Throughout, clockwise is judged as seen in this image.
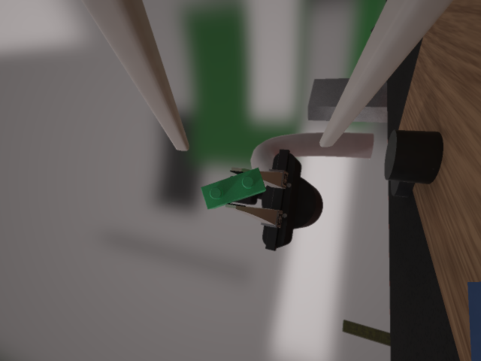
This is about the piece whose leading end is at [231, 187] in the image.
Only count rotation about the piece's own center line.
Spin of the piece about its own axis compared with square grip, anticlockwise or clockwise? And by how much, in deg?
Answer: Anticlockwise, 27.6 degrees
